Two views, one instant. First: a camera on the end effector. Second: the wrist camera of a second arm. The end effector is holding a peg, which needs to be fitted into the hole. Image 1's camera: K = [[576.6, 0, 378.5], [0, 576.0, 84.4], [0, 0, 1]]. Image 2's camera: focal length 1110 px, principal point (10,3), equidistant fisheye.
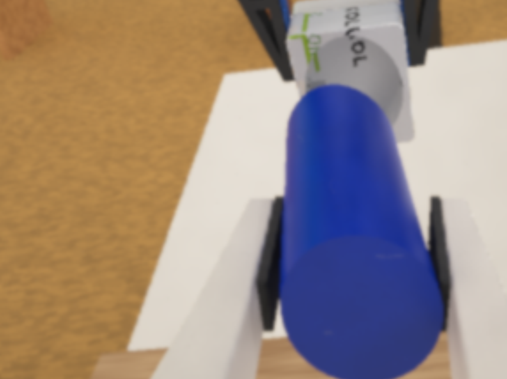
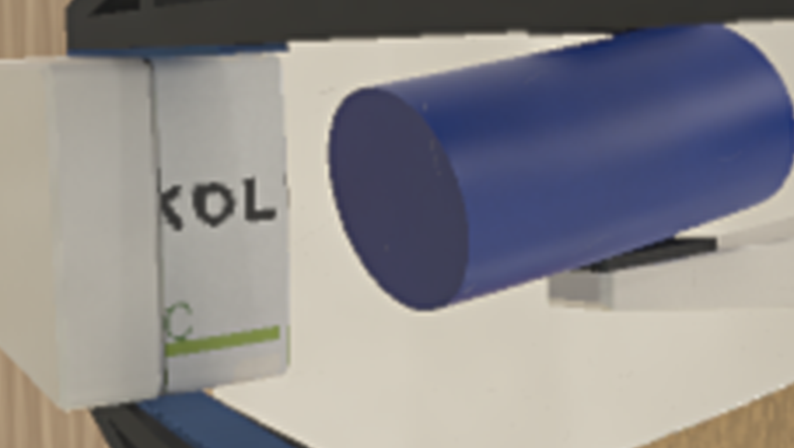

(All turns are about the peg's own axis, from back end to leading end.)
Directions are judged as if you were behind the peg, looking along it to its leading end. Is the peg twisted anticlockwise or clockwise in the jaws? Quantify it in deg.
16° anticlockwise

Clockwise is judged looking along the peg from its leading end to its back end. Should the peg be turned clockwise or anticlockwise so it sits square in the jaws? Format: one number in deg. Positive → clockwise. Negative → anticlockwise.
-16

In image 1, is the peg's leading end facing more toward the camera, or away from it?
away
